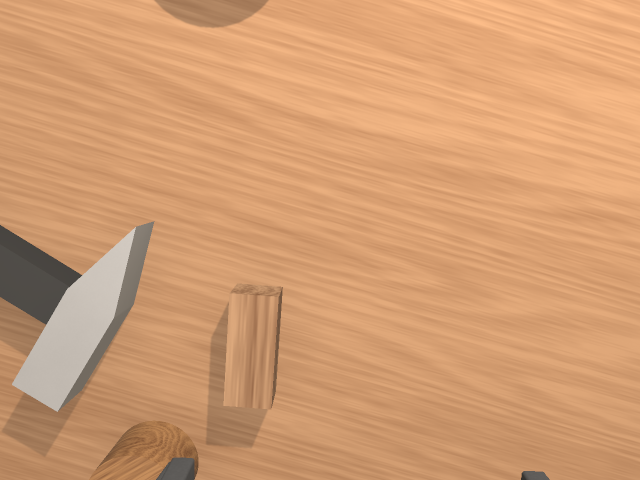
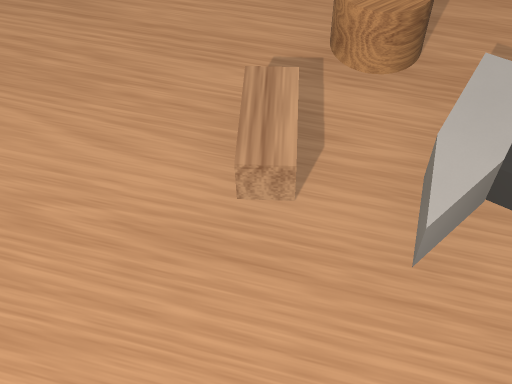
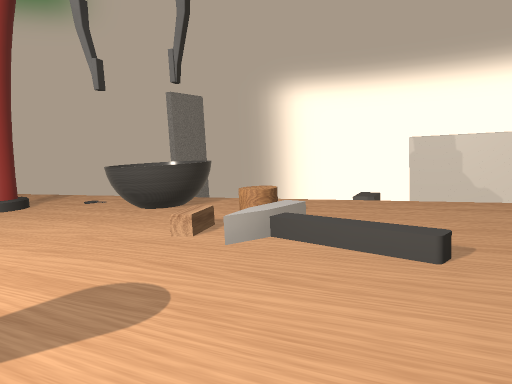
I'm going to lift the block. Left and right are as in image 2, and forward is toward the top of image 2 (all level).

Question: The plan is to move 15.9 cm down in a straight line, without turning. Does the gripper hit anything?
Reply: Yes
